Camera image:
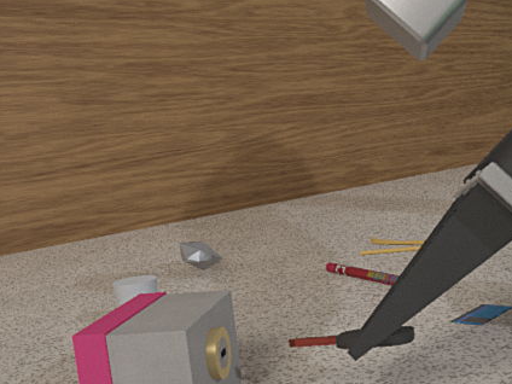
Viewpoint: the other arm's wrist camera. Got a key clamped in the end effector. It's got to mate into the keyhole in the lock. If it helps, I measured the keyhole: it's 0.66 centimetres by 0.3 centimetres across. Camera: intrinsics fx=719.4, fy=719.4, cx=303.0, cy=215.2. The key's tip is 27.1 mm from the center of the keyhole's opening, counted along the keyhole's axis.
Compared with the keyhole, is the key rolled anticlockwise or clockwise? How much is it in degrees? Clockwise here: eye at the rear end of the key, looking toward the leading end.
Unclear from this view: probably between 29° clockwise and 4° anticlockwise. A closer look or another angle would help.
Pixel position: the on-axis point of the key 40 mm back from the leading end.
(396, 335)
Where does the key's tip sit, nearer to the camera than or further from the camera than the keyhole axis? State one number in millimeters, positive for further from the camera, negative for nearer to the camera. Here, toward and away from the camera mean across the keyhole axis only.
-3.9
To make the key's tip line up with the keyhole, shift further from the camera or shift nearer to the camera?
further
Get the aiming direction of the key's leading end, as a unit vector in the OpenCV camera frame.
[-0.96, 0.11, 0.24]
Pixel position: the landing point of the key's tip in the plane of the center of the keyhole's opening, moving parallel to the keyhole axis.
(220, 347)
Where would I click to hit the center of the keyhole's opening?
(223, 352)
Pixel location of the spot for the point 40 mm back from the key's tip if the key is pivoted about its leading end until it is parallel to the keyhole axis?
(396, 336)
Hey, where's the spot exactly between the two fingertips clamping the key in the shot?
(354, 349)
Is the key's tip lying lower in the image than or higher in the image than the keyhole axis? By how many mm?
higher, 2.2 mm
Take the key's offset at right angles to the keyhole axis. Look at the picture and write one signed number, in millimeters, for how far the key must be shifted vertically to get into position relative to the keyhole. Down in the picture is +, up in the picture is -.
+2.2 mm
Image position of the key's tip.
(289, 342)
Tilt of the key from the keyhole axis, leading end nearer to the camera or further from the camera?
further
